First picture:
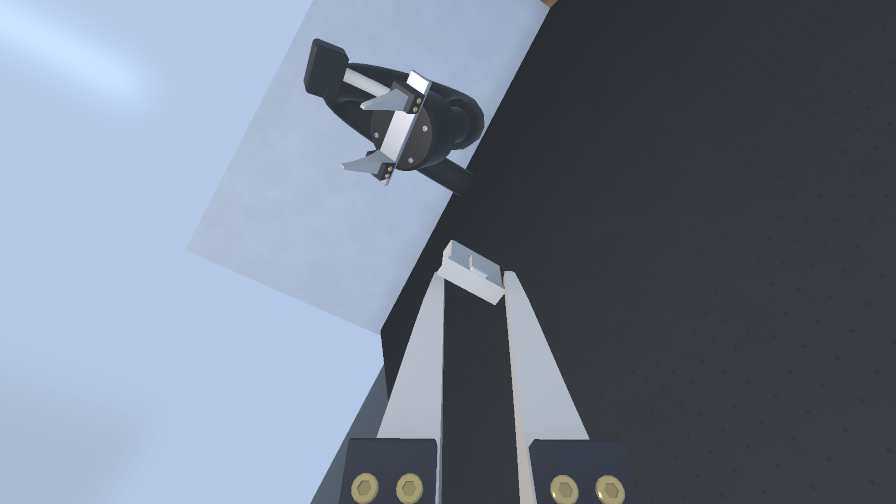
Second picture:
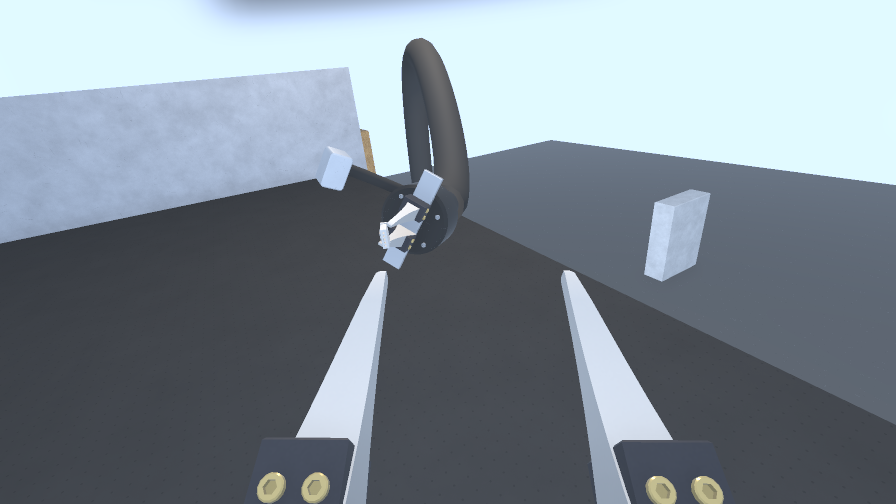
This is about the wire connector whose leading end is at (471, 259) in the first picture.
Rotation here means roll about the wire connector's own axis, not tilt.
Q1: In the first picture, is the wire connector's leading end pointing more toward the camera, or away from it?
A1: Away

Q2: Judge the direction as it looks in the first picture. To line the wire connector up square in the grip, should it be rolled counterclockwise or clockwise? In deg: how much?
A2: 32° counterclockwise

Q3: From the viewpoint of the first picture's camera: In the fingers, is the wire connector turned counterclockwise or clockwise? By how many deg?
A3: 32° clockwise
